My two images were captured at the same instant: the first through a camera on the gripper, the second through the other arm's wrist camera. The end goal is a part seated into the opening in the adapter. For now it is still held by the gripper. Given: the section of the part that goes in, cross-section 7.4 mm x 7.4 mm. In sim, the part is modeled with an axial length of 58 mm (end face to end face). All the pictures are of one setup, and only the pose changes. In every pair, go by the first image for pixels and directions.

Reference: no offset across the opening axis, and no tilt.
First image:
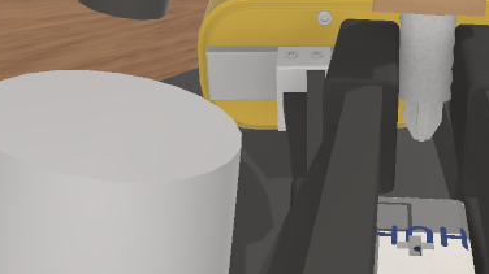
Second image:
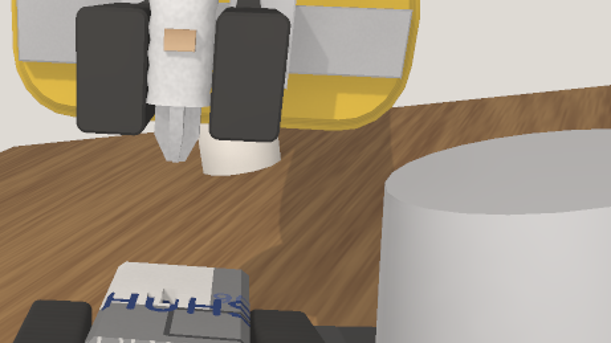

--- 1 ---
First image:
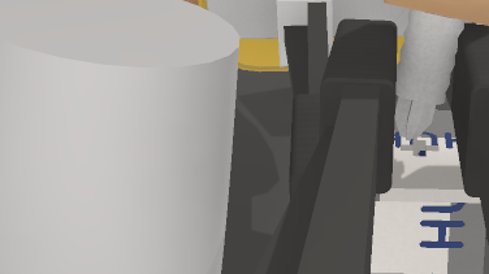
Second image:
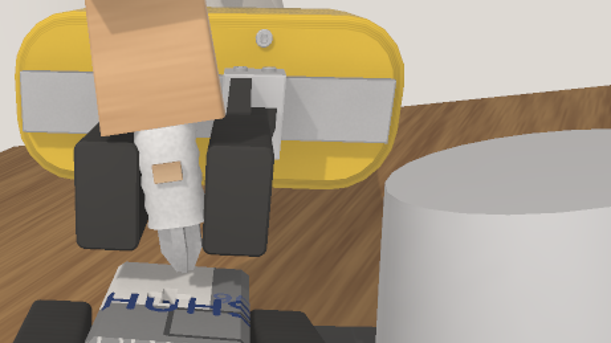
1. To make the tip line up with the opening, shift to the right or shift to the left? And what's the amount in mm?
Right, 2.4 mm

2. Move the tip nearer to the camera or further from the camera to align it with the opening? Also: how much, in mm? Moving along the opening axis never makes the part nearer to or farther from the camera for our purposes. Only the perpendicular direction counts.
Further, 3.6 mm

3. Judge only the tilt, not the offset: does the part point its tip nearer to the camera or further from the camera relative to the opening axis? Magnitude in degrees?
Nearer, 1 deg

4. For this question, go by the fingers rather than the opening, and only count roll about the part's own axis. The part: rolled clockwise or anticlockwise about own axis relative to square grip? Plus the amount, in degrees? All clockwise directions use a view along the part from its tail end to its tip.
0 deg

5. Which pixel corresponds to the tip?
[407, 137]

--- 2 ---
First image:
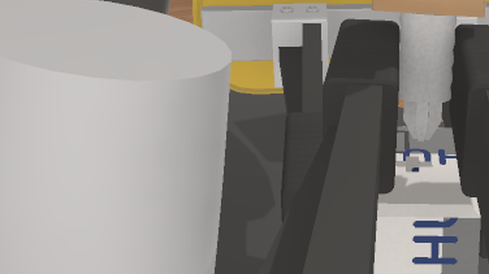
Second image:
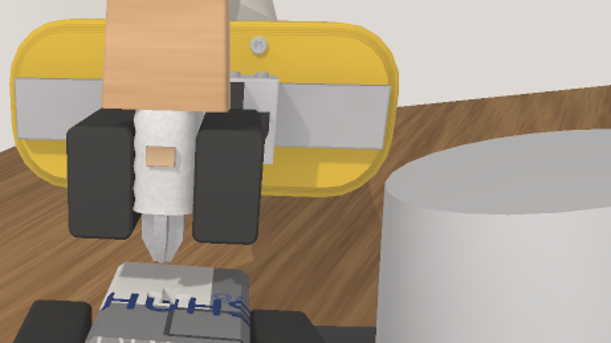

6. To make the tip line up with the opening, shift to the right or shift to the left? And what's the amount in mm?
Left, 1.6 mm

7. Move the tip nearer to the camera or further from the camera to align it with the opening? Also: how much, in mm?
Further, 1.4 mm

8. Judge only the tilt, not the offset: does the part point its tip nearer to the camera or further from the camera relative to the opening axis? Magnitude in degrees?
Further, 2 deg

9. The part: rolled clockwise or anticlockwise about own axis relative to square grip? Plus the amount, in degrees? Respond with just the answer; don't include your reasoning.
Clockwise, 4 deg

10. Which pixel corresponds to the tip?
[421, 138]

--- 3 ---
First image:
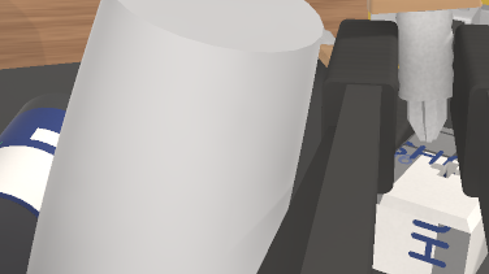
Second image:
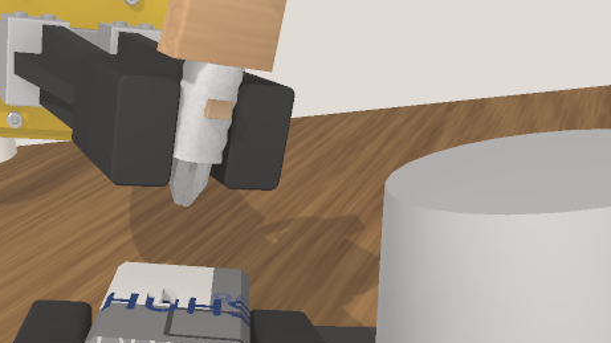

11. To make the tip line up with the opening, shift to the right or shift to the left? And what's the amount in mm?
Right, 5.1 mm

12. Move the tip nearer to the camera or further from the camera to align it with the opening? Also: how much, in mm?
Further, 14.5 mm

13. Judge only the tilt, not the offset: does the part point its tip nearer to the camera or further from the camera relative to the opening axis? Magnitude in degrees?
Nearer, 5 deg

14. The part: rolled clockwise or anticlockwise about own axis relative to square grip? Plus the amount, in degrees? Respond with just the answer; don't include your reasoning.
Anticlockwise, 10 deg

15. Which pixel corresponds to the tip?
[427, 139]

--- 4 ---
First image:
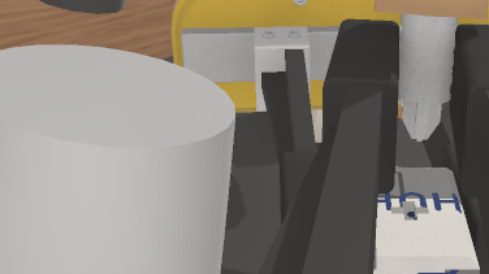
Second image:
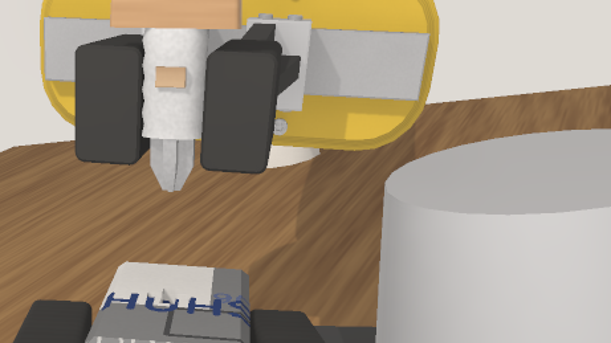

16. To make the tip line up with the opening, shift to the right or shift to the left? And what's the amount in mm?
Left, 1.1 mm

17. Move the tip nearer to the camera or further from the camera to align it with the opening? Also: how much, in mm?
Further, 3.8 mm

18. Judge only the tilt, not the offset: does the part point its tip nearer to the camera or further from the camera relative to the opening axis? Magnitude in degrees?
Further, 1 deg

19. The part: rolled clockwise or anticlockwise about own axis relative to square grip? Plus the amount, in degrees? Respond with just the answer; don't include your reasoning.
0 deg

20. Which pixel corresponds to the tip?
[419, 138]

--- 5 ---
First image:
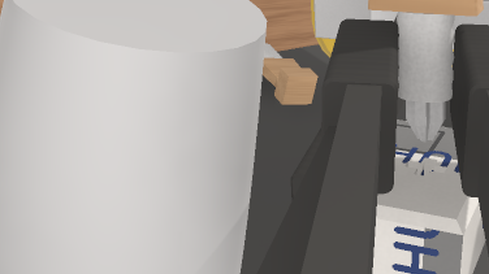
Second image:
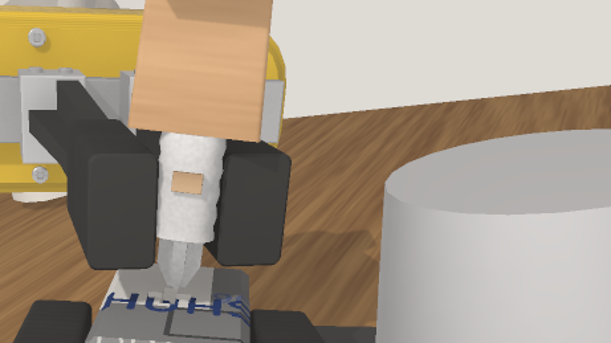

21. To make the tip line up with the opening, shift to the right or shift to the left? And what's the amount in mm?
Right, 0.3 mm

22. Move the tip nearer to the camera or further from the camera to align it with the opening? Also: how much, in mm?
Nearer, 4.9 mm

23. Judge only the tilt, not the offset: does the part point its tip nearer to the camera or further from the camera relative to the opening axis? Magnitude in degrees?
Nearer, 1 deg

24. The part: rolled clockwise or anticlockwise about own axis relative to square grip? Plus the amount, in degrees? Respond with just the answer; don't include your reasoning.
Clockwise, 17 deg

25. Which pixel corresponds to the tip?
[425, 138]
